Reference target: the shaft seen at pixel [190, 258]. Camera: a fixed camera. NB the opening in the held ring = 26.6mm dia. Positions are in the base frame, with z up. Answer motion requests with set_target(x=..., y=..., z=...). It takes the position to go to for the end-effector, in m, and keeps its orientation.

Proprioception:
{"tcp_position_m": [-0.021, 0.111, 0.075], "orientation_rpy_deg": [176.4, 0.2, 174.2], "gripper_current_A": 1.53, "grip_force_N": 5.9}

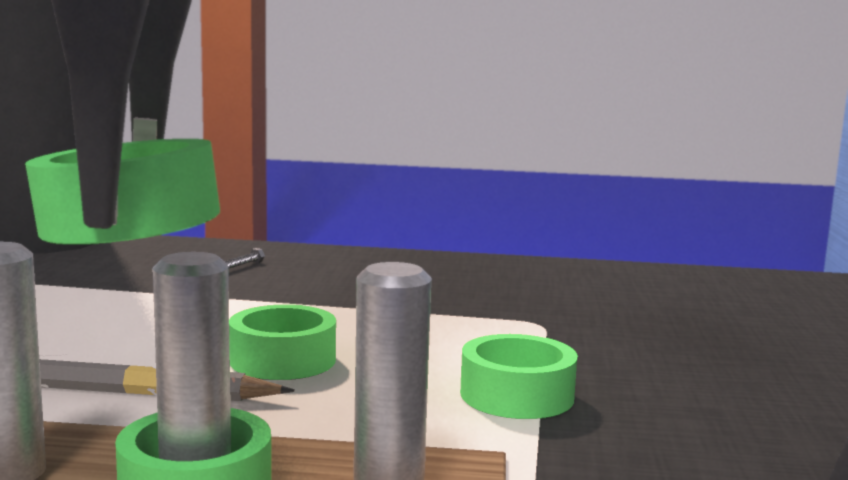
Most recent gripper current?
1.53 A
